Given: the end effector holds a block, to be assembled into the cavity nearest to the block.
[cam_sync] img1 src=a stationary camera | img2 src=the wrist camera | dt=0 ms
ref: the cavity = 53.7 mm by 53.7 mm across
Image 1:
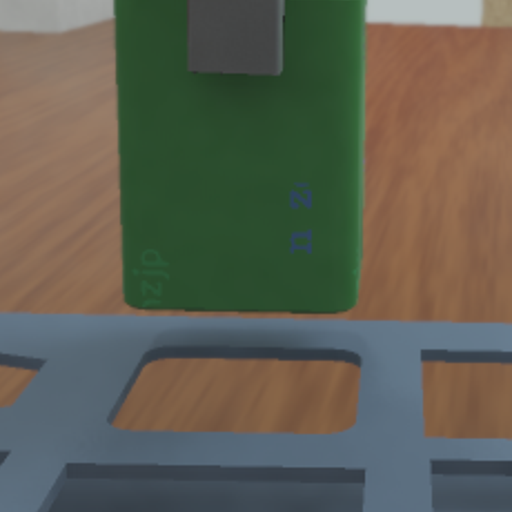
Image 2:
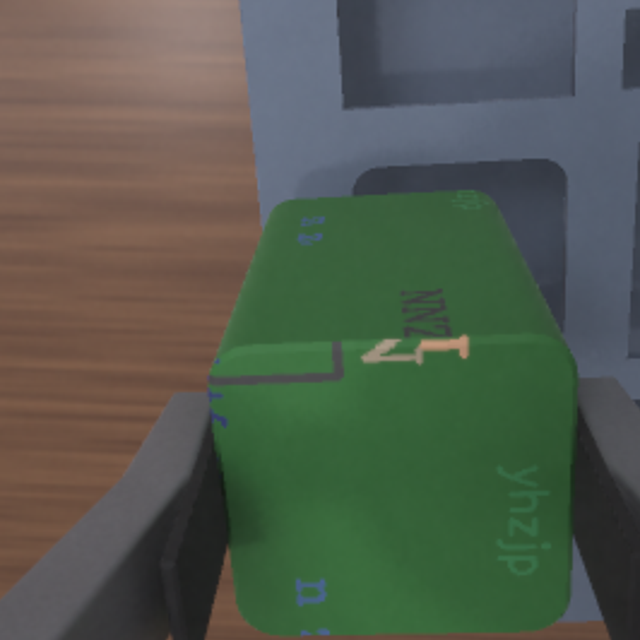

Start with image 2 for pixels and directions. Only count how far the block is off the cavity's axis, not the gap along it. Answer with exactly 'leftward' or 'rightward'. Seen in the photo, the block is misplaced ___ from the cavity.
leftward
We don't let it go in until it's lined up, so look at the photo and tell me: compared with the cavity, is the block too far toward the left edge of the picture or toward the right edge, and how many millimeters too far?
Toward the left edge, 19.5 mm
